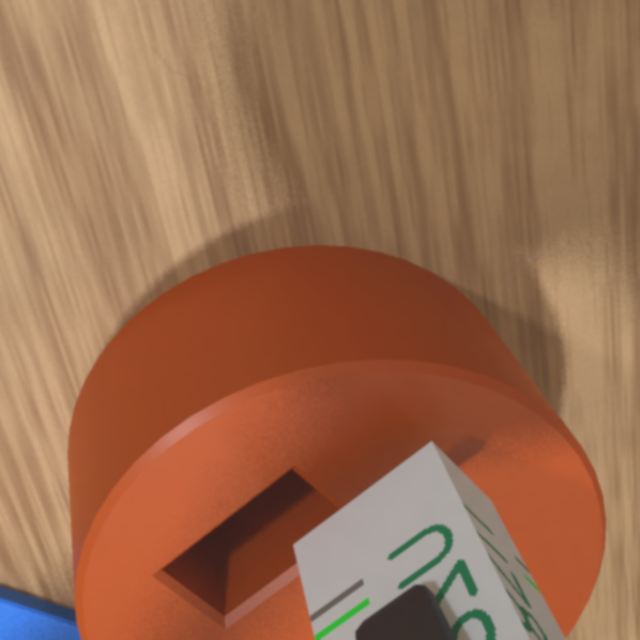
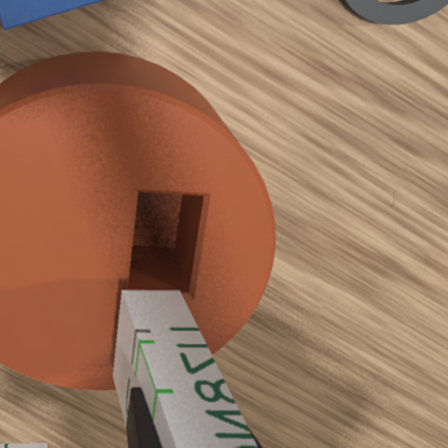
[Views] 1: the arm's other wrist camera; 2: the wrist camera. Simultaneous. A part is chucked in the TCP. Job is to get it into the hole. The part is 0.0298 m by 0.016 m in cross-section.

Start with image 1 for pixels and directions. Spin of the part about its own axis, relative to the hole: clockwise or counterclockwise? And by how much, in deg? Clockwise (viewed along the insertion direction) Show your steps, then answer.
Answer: Across its tip, its midline runs from (323, 571) to (461, 470)
Matched to the hole, that would run from (323, 571) to (461, 470)
So it's rolled about 0°
=> 0°
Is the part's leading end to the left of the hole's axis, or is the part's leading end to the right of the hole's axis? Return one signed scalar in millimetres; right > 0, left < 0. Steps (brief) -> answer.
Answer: Tip at (390, 522), hole at (258, 550)
Gap along the axis ≈ 9.4 mm
Pushed straight in, it lands at (374, 486)
Its miss has a component of 131.3 px right
Scale that way ≈ 5.59 px/mm
Offset = 131.3 / 5.59 = 23.5 mm
=> 23.5
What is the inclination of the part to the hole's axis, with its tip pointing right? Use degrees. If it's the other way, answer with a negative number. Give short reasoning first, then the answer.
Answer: Tip at (390, 522)
10 mm back along its center line: (405, 560)
If it were straight, that would be at (409, 564)
The difference has a component of 3.0 px left
At about 6.28 px/mm, that's 3.0 / 6.28 = 0.5 mm
Its tail end leans asin(0.5 / 10) = 3° that way, so its tip points right
=> 3
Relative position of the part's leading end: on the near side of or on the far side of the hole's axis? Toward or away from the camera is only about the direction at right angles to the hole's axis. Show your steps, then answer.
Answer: Image 1: tip at (390, 522), hole at (258, 550)
Image 2: tip at (145, 334), hole at (164, 246)
Let g be the gap along the axis, d the offset away from image 1's camera, and s the offset to the right in image 1
s ≈ 23.5 mm
In image 1 it looks 0.8 mm out along the axis: 0.7 g + 0.71 d - 0.06 s = 0.8
In image 2 it looks 23.0 mm out along the axis: 0.5 g - 0.61 d + 0.62 s = 23.0
Solving: g = 9.4 mm, d = -6.1 mm
=> Near side
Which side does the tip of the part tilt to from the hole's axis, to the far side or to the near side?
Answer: Far side
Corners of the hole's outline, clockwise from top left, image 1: (162, 575), (293, 473), (355, 526), (225, 622)
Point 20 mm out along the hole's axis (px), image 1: (281, 636)
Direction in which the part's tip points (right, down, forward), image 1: [0.00, -0.38, 0.92]
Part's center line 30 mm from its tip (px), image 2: (173, 412)
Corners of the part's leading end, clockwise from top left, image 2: (121, 290), (179, 290), (167, 376), (112, 376)
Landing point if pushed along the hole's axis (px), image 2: (141, 315)
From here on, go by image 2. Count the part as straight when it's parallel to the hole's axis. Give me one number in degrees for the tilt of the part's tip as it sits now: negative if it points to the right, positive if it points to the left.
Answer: +6°
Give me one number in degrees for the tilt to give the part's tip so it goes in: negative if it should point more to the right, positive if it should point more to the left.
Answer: -6°
